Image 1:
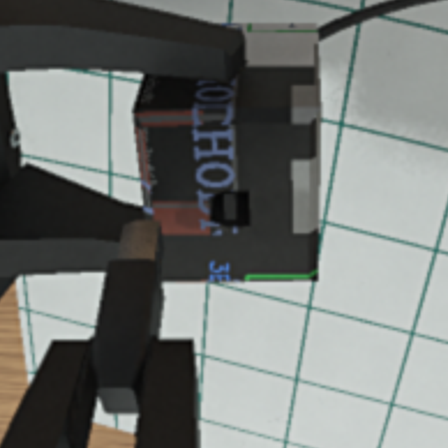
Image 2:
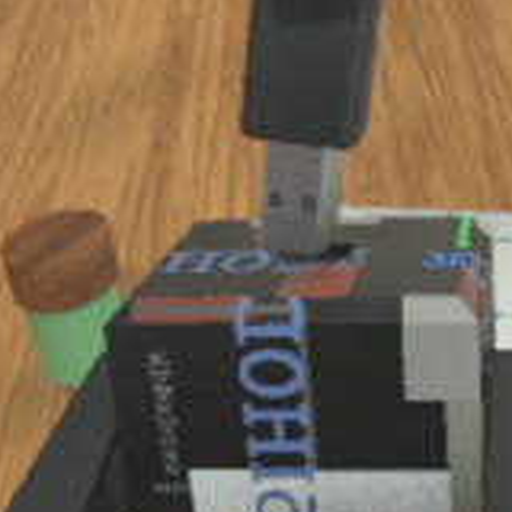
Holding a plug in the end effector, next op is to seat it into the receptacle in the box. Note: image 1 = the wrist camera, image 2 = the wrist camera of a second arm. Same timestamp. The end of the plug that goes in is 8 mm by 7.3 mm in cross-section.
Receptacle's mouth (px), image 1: (229, 209)
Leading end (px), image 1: (144, 234)
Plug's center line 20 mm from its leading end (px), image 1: (131, 313)
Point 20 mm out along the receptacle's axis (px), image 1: (223, 272)
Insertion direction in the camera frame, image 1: [-0.01, -0.71, 0.70]
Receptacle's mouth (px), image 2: (315, 253)
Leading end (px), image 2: (294, 242)
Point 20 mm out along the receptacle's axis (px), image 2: (306, 90)
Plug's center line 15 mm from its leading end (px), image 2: (306, 106)
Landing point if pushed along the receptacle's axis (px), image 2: (298, 300)
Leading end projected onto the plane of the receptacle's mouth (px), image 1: (148, 214)
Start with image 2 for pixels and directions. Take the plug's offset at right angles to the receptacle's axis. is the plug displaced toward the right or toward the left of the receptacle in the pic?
toward the left
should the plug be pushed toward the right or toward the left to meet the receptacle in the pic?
toward the right
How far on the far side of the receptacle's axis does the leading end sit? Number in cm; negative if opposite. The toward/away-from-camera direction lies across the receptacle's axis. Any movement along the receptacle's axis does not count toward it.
-1.63
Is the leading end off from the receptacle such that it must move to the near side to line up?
No
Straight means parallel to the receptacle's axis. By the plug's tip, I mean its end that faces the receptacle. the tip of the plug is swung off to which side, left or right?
left
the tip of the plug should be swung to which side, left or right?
right
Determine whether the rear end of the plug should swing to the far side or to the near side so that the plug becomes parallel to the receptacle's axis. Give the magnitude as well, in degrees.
Far side, 2.4 degrees
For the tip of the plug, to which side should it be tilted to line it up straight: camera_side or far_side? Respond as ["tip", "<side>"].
["tip", "camera_side"]
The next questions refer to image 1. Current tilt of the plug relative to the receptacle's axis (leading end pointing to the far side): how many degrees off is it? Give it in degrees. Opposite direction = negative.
-8.7
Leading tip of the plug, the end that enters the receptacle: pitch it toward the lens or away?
Away
